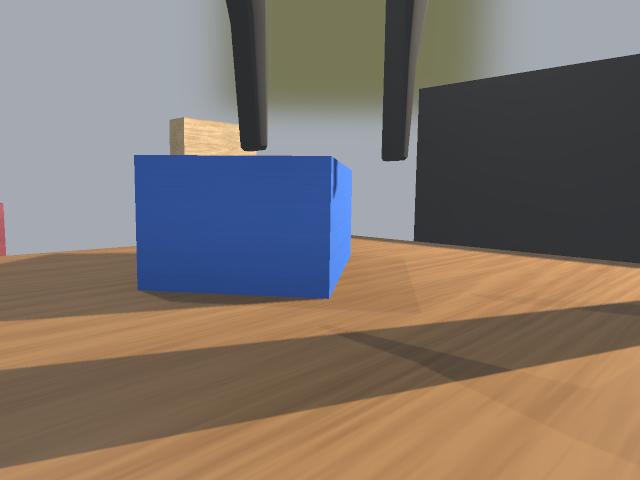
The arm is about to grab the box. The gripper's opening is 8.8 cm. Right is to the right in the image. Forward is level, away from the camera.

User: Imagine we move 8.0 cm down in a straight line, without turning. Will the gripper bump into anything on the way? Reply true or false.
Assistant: true
